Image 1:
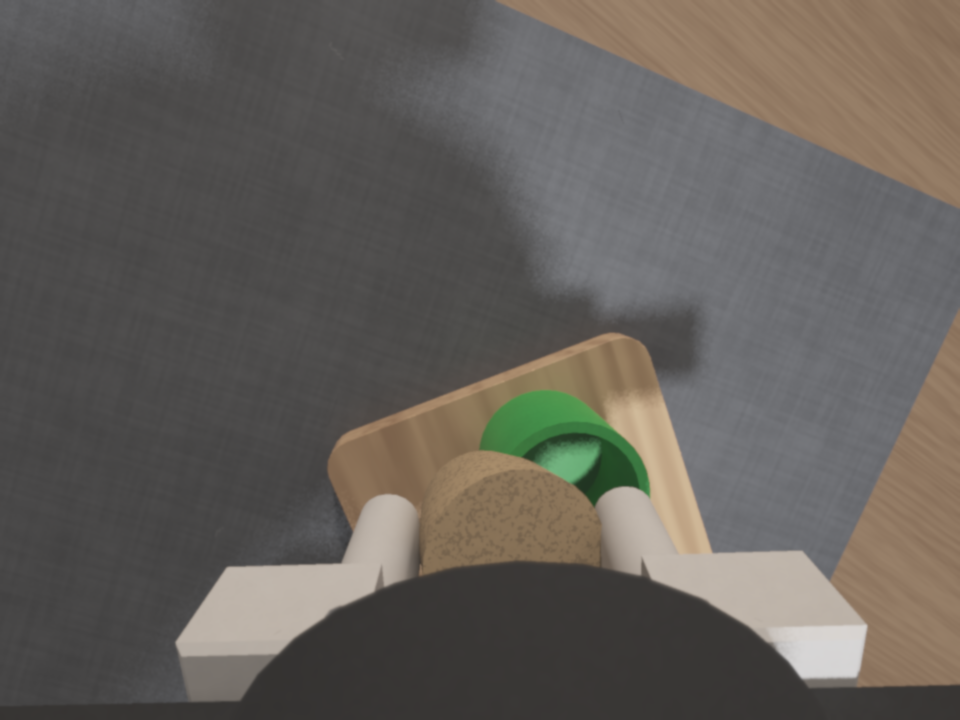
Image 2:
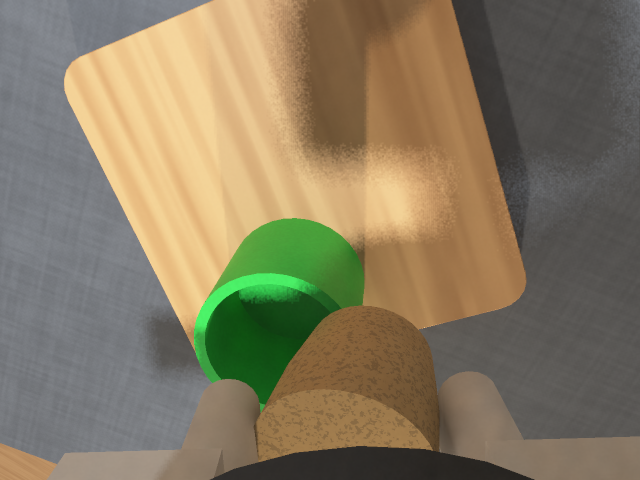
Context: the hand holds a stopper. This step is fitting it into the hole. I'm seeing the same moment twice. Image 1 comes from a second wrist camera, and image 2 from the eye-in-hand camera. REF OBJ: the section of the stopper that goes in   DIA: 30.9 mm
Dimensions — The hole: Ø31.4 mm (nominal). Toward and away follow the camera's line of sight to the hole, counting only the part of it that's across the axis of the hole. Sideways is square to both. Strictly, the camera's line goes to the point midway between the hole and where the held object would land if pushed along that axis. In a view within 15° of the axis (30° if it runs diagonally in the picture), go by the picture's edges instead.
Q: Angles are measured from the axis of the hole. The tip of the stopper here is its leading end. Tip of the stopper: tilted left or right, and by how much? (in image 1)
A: Left by 9°
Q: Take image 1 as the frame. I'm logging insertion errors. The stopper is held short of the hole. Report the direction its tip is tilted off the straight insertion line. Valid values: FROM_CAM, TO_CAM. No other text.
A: FROM_CAM
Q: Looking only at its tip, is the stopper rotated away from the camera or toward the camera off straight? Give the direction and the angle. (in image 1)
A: Away from the camera, 2°
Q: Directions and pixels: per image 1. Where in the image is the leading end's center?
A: [480, 509]
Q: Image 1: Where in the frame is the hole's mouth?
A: [572, 499]
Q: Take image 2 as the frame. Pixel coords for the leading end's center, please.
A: [369, 357]
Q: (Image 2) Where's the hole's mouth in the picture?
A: [274, 348]
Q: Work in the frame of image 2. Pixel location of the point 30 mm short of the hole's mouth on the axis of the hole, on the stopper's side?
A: [242, 443]
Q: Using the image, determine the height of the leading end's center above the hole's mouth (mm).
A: 2
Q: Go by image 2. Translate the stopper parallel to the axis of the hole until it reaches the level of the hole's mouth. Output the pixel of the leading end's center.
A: [370, 351]
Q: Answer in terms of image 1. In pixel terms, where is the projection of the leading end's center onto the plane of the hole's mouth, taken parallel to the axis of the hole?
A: [480, 505]
